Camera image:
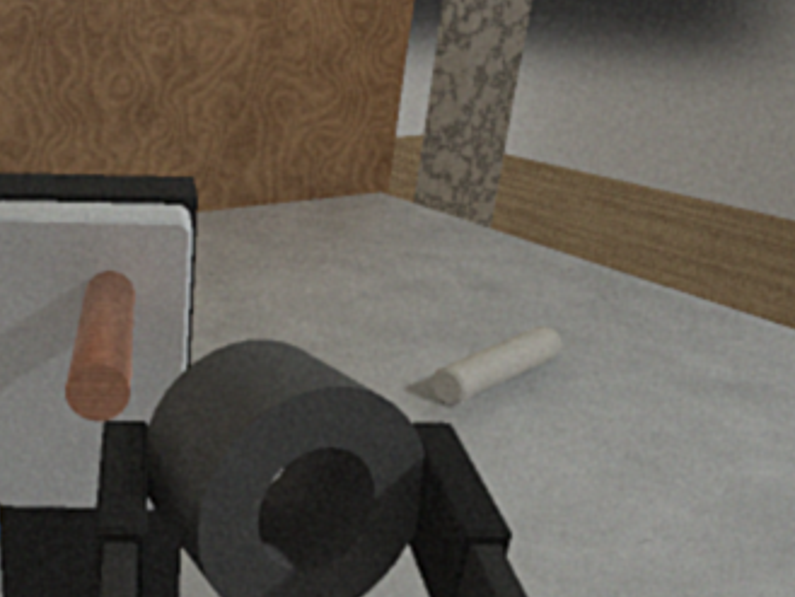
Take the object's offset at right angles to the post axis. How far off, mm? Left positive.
-22.0 mm
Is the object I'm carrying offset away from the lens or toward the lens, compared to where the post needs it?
It's offset toward the lens.
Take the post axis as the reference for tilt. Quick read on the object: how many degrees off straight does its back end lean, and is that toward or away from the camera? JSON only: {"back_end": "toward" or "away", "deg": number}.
{"back_end": "toward", "deg": 6}
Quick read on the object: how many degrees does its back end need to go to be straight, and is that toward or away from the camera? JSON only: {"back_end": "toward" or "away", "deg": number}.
{"back_end": "away", "deg": 6}
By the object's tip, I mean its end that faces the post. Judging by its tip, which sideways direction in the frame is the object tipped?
Left
